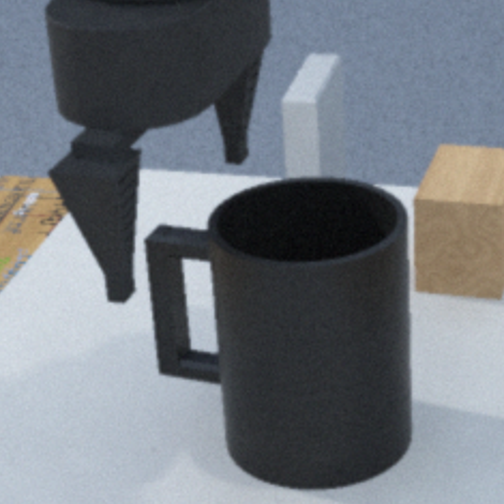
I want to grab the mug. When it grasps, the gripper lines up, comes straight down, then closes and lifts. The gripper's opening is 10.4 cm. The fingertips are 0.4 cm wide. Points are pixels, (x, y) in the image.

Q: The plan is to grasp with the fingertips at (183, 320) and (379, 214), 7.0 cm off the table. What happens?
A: It's held firmly, and lifts cleanly.
